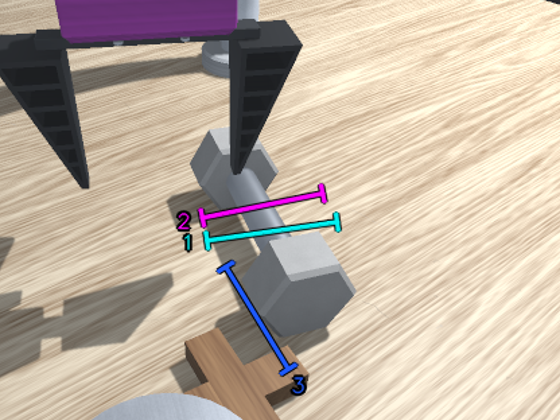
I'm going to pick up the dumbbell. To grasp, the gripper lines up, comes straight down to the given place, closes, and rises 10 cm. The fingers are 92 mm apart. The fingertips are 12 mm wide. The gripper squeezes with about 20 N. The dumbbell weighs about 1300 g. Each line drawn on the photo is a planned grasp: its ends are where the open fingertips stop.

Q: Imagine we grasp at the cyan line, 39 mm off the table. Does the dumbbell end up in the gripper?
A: No.
